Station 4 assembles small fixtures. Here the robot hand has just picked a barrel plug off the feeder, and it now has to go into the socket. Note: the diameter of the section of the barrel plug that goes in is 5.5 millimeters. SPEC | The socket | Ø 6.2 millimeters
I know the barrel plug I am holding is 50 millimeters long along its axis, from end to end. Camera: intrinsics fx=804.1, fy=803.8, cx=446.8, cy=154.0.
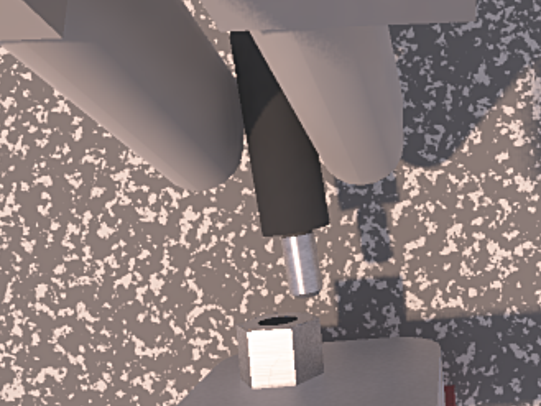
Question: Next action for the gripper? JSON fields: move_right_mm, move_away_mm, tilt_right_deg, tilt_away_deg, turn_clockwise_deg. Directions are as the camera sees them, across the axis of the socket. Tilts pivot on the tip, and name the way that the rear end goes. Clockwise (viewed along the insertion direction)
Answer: {"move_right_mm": -5.0, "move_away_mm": -4.0, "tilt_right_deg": 4, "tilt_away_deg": -1, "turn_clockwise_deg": 0}
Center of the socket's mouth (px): (277, 321)
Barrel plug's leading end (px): (307, 295)
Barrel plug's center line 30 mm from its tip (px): (277, 114)
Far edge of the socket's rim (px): (277, 316)
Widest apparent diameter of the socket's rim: 40 px
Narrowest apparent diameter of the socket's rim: 8 px
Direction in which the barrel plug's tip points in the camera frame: [0.16, 0.99, 0.04]
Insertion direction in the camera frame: [0.08, 1.00, 0.03]
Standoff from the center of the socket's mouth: 2.7 mm
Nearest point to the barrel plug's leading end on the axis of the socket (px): (276, 304)
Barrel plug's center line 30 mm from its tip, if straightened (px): (292, 113)
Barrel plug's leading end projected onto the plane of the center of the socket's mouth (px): (308, 311)
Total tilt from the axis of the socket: 5°
